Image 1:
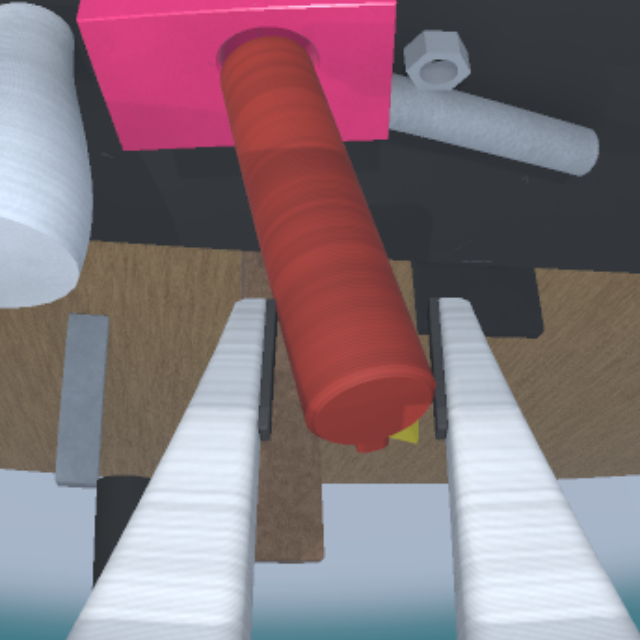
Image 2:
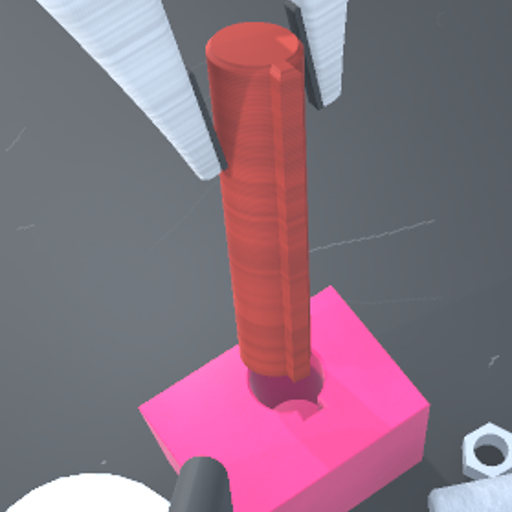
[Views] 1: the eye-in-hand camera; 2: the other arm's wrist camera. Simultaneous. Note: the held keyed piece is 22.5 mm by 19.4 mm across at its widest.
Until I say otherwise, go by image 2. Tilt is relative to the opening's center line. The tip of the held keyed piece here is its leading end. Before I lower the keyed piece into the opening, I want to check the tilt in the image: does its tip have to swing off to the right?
Yes
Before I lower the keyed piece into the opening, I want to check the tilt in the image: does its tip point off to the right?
No
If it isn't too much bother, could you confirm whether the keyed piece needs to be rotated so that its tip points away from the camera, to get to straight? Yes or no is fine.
Yes
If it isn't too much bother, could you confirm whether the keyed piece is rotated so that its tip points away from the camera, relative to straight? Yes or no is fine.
No
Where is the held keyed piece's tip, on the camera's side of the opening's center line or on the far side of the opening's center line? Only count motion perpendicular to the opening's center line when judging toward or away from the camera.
Far side
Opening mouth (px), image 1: (267, 62)
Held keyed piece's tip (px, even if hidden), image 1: (265, 72)
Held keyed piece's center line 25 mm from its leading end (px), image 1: (290, 150)
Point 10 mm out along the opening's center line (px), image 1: (267, 99)
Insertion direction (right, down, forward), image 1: [-0.05, -0.86, 0.51]
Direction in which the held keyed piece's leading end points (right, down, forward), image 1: [-0.26, -0.70, 0.67]
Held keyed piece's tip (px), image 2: (275, 354)
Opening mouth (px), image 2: (287, 376)
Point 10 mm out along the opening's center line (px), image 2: (283, 358)
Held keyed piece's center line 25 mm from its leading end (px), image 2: (270, 279)
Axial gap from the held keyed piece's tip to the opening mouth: 6.4 mm
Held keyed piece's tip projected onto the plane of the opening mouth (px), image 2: (278, 365)
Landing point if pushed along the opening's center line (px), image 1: (266, 49)
